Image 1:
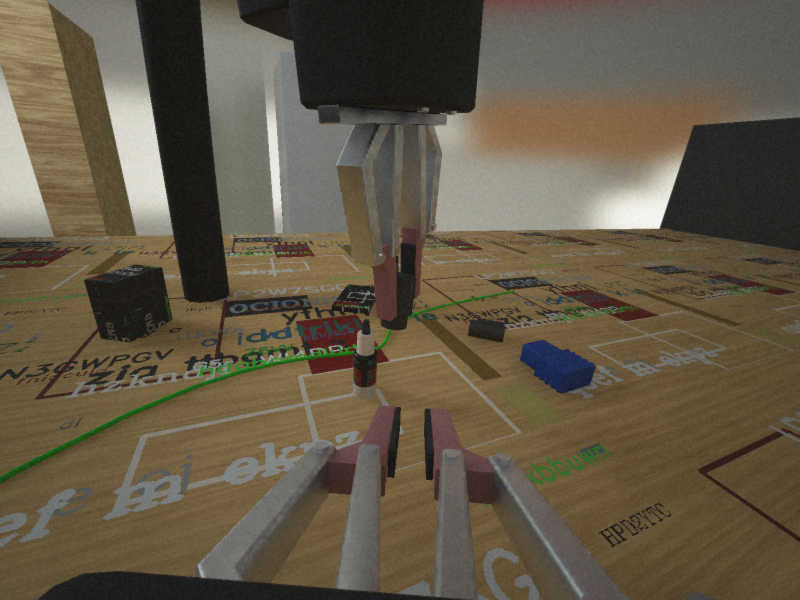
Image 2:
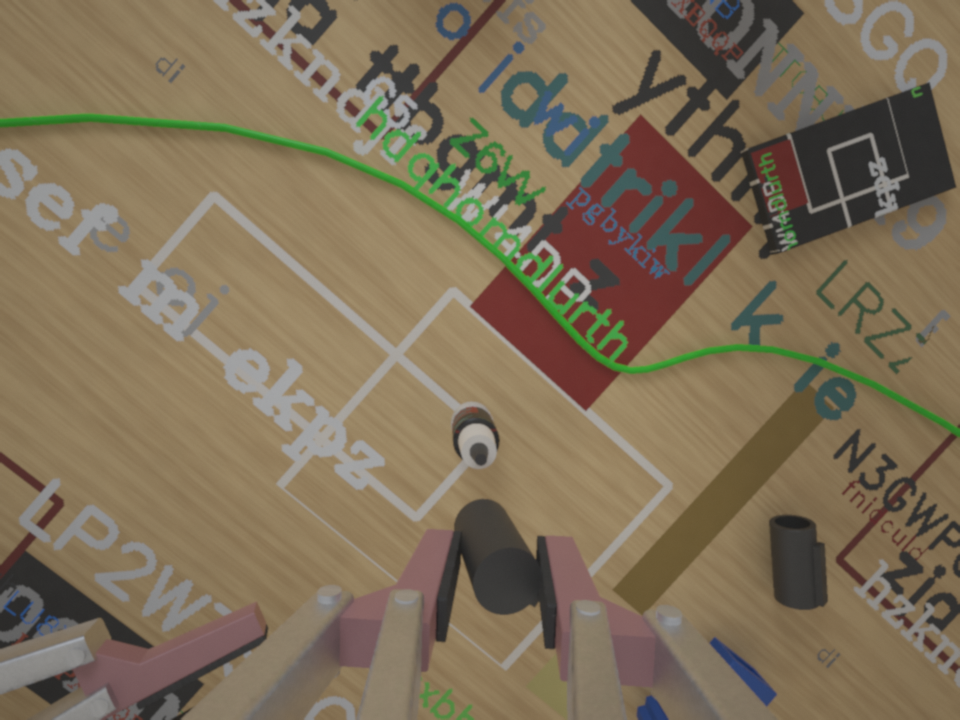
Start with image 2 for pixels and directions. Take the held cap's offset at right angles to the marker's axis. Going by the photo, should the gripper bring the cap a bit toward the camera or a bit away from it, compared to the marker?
A bit toward the camera, 19.0 mm.

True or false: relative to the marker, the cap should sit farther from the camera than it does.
False

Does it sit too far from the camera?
Yes.

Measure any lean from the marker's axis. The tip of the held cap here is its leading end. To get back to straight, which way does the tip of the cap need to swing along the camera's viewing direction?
Away from the camera

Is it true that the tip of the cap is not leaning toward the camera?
No

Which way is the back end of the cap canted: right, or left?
It's canted right.

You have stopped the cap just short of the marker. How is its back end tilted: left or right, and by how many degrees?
Right, 7°

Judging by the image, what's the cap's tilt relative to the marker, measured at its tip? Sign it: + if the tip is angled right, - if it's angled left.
-7°
